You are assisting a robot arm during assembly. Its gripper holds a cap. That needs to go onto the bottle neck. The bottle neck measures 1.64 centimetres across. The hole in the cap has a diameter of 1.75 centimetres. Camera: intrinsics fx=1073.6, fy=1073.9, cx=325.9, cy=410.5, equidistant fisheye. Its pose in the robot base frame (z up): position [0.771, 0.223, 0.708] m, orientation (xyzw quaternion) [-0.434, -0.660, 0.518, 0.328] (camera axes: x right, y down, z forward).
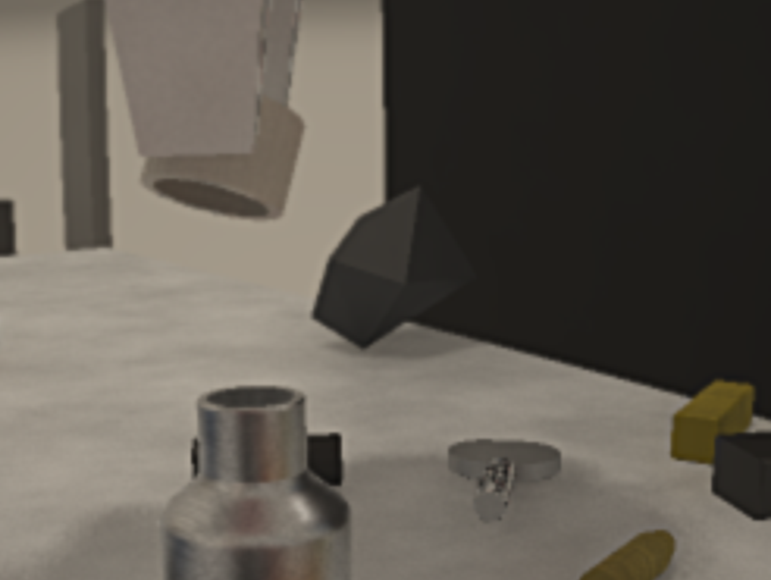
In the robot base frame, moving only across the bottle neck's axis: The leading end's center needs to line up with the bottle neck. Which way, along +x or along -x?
-x

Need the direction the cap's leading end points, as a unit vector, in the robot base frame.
[0.36, -0.11, -0.93]

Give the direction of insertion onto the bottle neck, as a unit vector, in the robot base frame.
[0.00, 0.00, -1.00]

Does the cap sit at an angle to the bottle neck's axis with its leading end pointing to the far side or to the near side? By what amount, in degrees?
16° to the near side

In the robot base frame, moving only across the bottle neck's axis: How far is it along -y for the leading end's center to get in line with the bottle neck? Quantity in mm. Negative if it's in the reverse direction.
-5

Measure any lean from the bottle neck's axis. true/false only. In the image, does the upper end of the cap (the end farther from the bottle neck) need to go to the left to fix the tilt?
true

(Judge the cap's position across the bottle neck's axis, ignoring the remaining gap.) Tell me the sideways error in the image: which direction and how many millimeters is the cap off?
Left, 5 mm

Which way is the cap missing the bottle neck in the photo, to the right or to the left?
It's missing it to the left.

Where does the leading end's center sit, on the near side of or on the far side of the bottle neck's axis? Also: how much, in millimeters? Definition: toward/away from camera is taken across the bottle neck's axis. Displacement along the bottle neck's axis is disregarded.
1 mm to the far side
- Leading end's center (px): (211, 198)
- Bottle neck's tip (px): (250, 396)
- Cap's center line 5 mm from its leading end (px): (219, 166)
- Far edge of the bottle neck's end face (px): (249, 384)
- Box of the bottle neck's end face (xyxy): [196, 384, 305, 410]
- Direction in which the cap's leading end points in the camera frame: [-0.23, 0.97, -0.04]
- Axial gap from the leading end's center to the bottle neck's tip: 30 mm
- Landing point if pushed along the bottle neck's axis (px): (218, 397)
